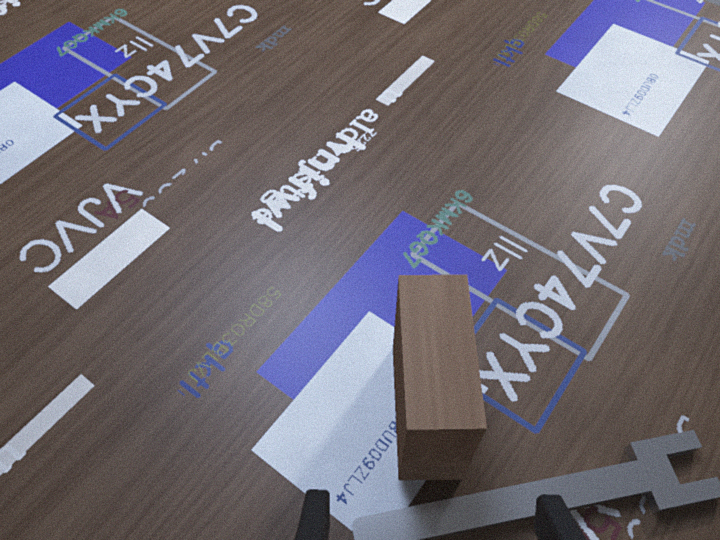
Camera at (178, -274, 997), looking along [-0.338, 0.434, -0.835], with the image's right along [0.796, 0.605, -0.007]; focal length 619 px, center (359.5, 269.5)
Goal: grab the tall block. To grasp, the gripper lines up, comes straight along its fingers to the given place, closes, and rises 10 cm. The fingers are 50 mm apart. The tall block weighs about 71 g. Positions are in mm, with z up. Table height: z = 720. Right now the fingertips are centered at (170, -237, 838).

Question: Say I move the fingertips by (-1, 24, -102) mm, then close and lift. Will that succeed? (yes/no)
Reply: no
